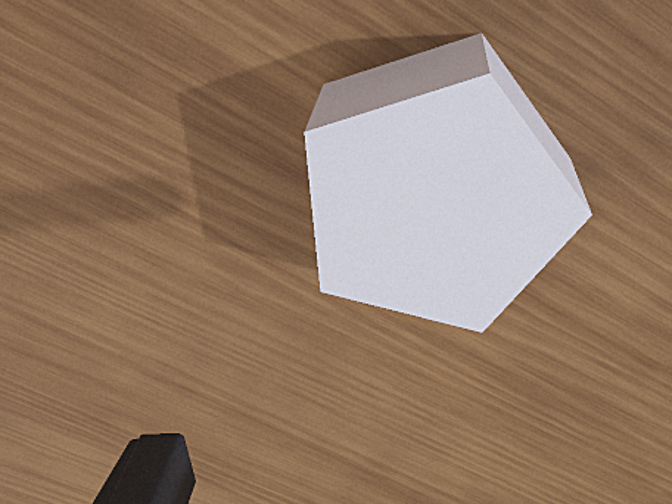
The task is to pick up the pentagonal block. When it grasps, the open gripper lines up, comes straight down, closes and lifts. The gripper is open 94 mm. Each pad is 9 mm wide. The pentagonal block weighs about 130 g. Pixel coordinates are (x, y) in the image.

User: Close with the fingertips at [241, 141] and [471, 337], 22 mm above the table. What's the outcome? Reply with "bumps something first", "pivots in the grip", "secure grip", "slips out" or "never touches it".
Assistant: slips out
